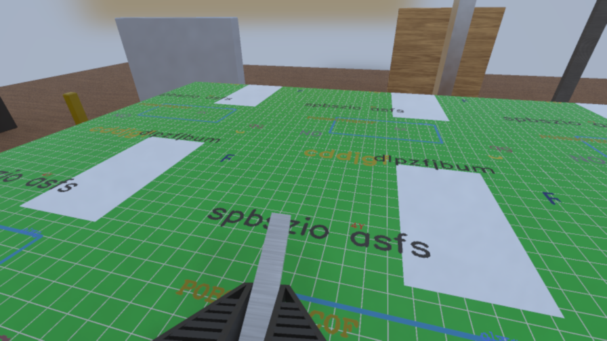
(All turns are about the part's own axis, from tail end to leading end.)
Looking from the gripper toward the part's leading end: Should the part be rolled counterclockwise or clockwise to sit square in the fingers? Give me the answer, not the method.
Counterclockwise

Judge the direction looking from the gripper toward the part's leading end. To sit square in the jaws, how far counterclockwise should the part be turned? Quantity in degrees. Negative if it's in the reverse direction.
7
